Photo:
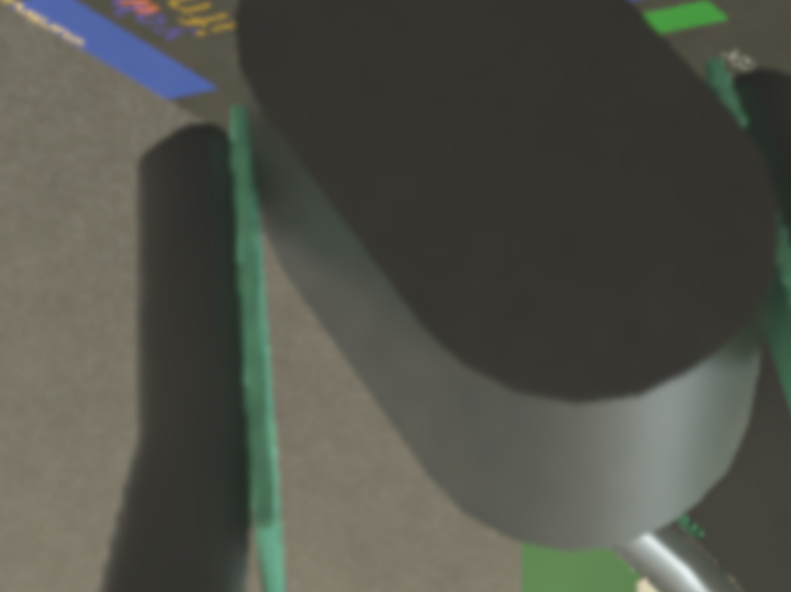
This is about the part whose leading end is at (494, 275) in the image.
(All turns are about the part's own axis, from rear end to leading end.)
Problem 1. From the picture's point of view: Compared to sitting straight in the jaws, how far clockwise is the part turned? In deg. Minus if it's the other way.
-29
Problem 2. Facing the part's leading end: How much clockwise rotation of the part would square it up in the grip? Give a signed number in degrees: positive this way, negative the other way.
-29
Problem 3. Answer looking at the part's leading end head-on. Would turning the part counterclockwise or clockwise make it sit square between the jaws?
Counterclockwise
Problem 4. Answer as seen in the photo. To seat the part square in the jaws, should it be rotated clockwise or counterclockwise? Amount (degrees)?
Clockwise, 29°
